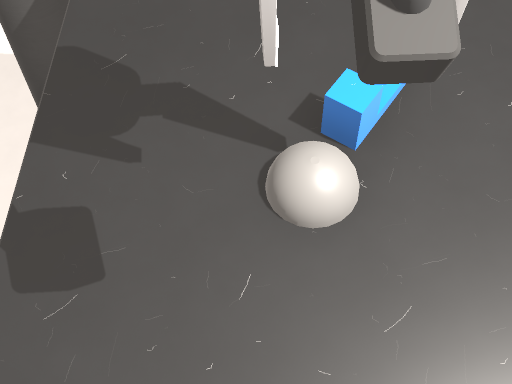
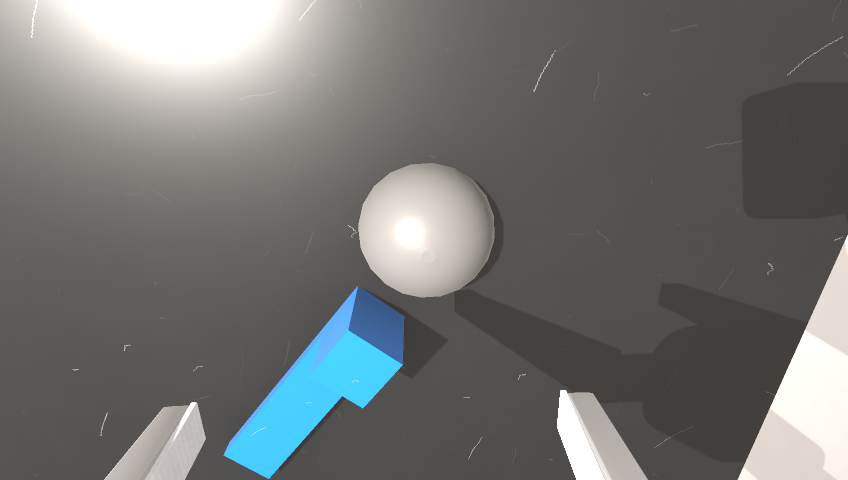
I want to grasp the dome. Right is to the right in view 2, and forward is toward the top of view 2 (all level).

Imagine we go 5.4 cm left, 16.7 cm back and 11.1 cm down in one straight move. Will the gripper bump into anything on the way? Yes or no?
No
